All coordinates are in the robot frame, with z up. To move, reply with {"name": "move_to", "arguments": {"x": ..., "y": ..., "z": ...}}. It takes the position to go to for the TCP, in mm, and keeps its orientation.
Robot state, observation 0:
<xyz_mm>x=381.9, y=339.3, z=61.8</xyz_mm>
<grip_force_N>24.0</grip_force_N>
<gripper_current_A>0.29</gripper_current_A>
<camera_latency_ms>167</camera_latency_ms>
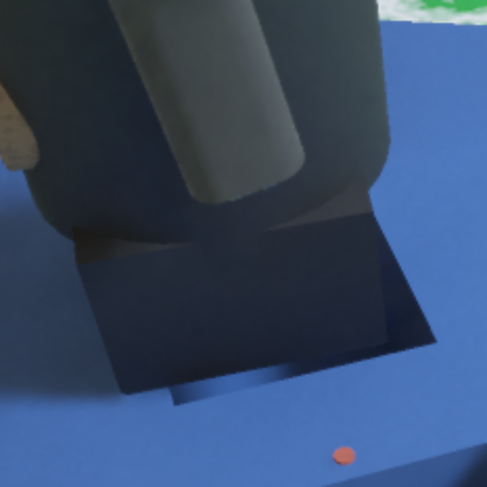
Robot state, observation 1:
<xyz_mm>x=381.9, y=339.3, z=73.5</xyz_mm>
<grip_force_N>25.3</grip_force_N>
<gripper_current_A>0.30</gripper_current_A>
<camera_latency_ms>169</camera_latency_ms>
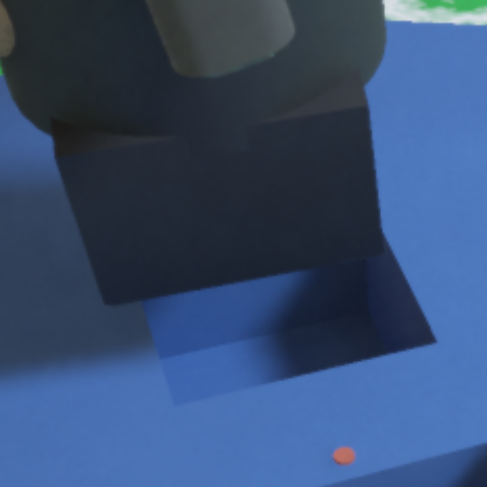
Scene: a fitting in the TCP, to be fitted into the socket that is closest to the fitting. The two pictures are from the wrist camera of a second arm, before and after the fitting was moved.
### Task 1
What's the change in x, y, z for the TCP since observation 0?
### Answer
x=0.0, y=0.0, z=11.7
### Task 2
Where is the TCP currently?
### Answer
x=381.9, y=339.3, z=73.5
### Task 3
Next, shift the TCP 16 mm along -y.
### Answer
{"name": "move_to", "arguments": {"x": 381.9, "y": 323.3, "z": 73.5}}
